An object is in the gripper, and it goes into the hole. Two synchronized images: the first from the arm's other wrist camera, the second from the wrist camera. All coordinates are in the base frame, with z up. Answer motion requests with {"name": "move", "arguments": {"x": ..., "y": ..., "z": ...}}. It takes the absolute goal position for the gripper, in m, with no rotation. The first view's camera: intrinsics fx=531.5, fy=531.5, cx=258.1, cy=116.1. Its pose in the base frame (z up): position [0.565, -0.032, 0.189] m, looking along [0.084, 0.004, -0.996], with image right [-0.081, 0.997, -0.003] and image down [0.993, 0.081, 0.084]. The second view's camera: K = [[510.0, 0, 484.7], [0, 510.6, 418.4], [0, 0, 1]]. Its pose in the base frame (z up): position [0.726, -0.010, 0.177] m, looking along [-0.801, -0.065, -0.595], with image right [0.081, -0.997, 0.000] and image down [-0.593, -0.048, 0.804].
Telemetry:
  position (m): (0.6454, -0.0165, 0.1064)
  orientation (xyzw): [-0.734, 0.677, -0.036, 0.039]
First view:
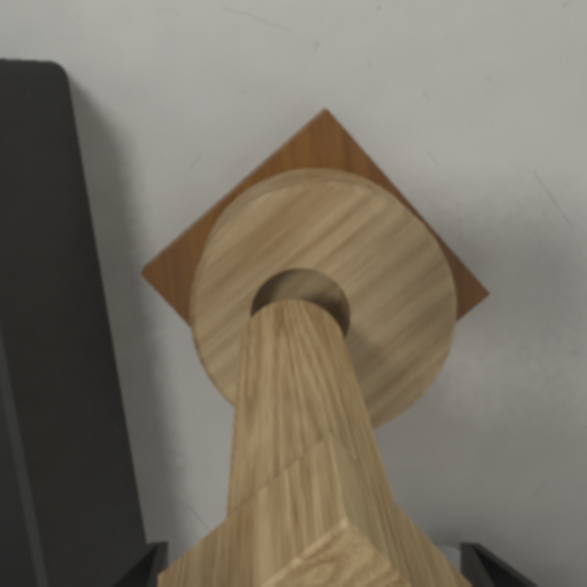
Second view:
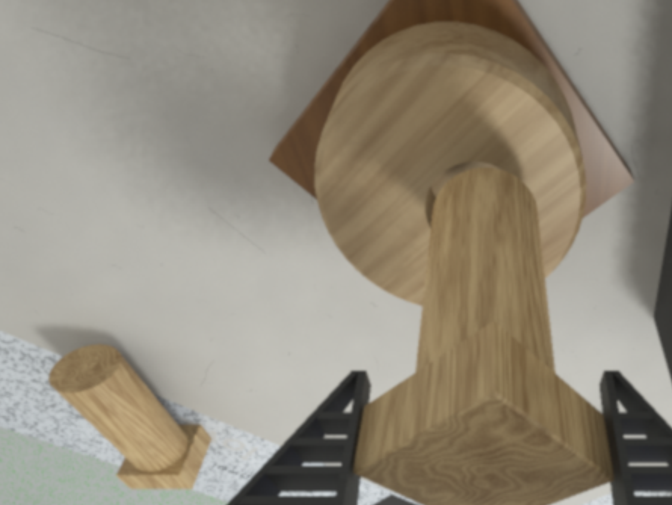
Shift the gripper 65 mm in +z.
{"name": "move", "arguments": {"x": 0.6454, "y": -0.0165, "z": 0.1714}}
